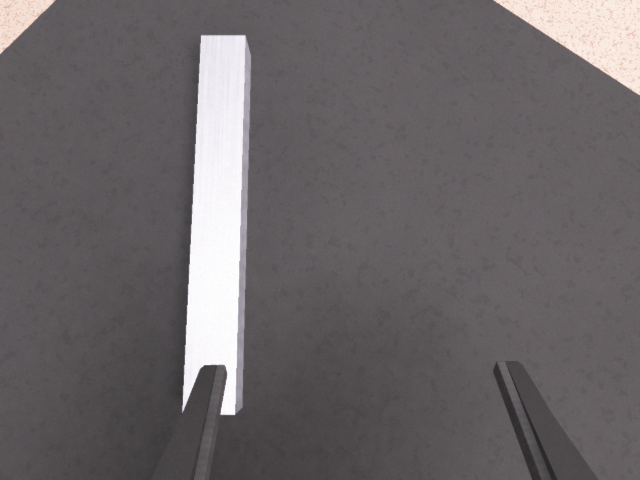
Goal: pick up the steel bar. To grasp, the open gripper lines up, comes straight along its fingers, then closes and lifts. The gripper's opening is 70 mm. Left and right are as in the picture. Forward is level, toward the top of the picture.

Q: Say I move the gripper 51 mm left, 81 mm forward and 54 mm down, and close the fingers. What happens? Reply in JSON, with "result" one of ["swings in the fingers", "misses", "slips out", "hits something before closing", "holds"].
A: {"result": "holds"}

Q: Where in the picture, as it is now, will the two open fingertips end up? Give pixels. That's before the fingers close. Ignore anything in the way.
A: (139, 154) and (307, 152)

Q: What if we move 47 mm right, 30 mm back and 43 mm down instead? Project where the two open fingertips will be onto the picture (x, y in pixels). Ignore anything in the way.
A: (384, 447) and (588, 445)
